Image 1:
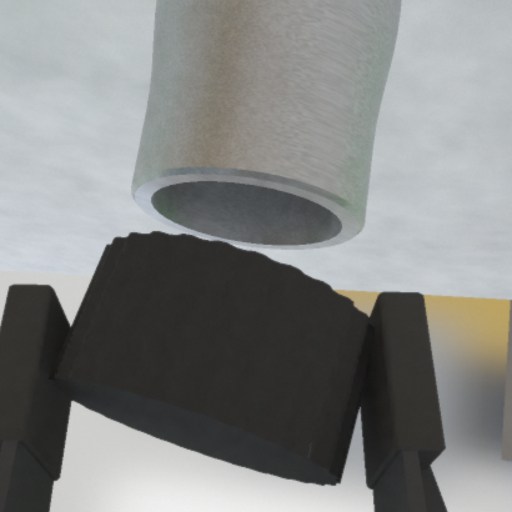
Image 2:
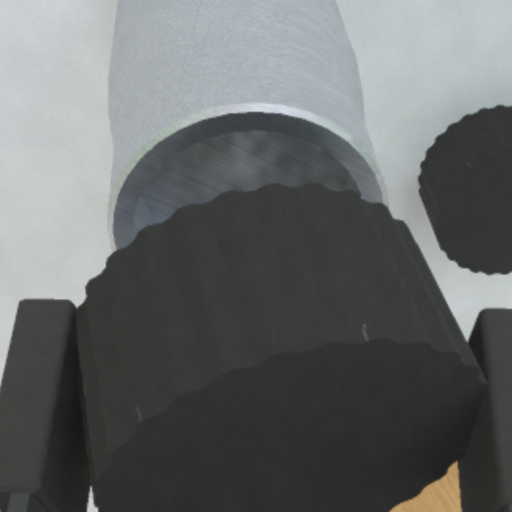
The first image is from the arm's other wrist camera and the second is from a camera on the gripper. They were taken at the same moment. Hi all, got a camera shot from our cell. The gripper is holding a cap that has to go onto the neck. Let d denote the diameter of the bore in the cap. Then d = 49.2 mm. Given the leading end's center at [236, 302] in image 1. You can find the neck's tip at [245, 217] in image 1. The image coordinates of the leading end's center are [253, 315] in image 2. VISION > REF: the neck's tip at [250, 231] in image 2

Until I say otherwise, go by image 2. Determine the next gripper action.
Swing the cap's back end 9° left and 9° to the near side, pivoting on its leading end. Move the cap 1.0 mm right and 2.4 mm to the near side. Then slide it straight on.
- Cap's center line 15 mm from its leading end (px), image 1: [212, 375]
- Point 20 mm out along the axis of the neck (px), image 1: [230, 313]
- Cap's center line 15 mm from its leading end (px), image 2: [278, 395]
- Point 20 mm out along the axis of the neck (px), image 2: [260, 312]
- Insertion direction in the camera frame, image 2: [-0.10, -0.65, 0.76]
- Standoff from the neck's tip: 18.0 mm
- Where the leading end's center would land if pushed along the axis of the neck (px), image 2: [245, 242]
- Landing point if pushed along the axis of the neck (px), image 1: [250, 214]
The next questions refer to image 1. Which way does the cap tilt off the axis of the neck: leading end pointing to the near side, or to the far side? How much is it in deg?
8° to the far side
